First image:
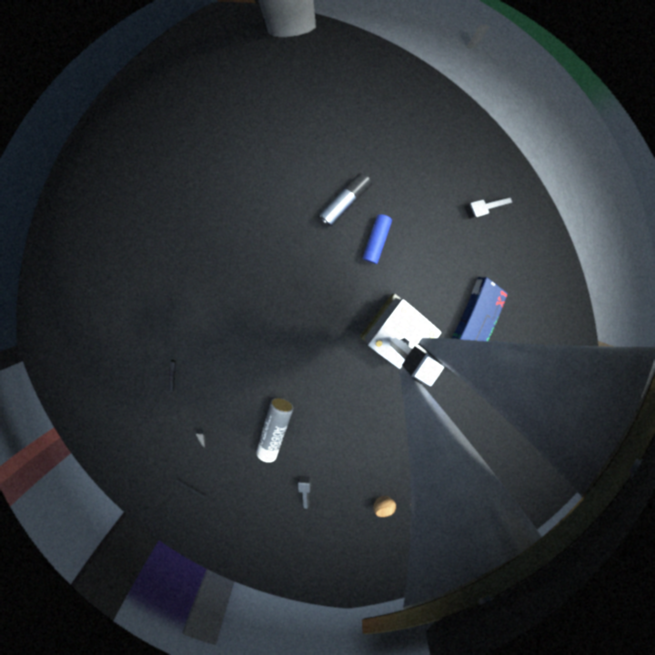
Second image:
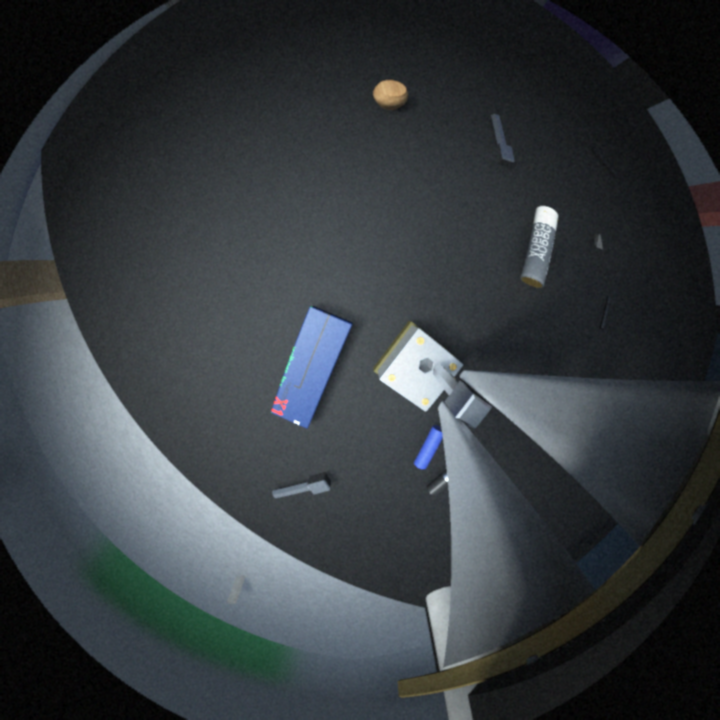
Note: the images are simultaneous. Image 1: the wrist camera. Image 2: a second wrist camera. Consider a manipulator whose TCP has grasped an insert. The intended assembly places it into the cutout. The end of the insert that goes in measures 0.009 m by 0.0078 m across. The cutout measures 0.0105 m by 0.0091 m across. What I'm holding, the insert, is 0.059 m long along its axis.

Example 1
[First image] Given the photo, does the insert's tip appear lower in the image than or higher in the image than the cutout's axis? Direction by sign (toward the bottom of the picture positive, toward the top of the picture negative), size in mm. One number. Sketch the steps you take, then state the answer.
Tip at (395, 342), cutout at (403, 344)
Gap along the axis ≈ 3.8 mm
Pushed straight in, it lands at (393, 341)
Its miss has a component of 3.2 px toward the top of the picture
Scale that way ≈ 1.34 px/mm
Offset = 3.2 / 1.34 = 2.4 mm
Answer: -2.4
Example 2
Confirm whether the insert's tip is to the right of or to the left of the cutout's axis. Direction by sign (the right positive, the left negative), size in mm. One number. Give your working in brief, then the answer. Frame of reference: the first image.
Tip at (395, 342), cutout at (403, 344)
Gap along the axis ≈ 3.8 mm
Pushed straight in, it lands at (393, 341)
Its miss has a component of 9.8 px to the left
Scale that way ≈ 1.31 px/mm
Offset = 9.8 / 1.31 = 7.5 mm
Answer: -7.5
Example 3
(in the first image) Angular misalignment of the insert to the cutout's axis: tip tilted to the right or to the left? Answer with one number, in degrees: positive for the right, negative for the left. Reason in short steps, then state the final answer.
Tip at (395, 342)
50 mm back along its center line: (422, 365)
If it were straight, that would be at (419, 369)
The difference has a component of 2.2 px to the right
At about 1.81 px/mm, that's 2.2 / 1.81 = 1.2 mm
Its rear end leans asin(1.2 / 50) = 1° that way, so its tip points to the left
Answer: -1
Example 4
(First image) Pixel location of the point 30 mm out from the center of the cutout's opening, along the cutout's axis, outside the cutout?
(417, 358)
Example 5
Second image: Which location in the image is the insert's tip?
(438, 370)
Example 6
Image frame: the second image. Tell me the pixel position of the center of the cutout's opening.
(426, 365)
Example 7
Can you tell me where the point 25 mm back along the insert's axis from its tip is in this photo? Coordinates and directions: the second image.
(451, 384)
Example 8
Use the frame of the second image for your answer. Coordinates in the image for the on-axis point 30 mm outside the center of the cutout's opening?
(440, 379)
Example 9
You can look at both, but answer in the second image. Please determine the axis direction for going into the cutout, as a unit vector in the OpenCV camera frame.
[0.00, -0.21, 0.98]
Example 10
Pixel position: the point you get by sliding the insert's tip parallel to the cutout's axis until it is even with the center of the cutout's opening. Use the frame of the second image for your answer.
(437, 369)
